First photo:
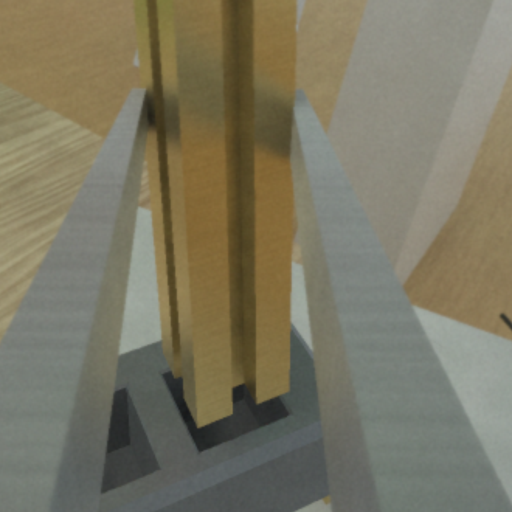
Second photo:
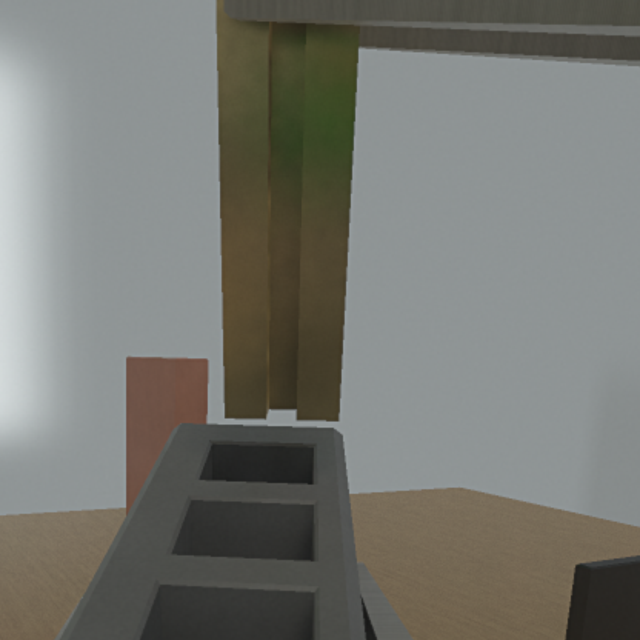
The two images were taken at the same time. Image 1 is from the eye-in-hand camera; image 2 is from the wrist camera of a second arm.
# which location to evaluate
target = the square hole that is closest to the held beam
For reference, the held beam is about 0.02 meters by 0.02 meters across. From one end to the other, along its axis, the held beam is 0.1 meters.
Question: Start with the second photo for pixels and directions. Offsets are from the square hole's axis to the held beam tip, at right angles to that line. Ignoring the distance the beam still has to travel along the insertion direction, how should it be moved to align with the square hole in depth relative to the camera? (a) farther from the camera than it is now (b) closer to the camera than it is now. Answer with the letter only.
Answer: a
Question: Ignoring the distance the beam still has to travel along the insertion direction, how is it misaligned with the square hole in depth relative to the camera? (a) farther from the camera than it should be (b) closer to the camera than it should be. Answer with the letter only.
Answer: b
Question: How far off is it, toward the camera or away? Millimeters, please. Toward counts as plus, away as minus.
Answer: +2.5 mm
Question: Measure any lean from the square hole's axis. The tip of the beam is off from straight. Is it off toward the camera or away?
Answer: away
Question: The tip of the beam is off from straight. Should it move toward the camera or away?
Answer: toward
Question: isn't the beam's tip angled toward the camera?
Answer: no
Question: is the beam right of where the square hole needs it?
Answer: yes
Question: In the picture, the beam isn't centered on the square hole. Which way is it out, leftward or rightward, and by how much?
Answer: Rightward, 4.5 mm
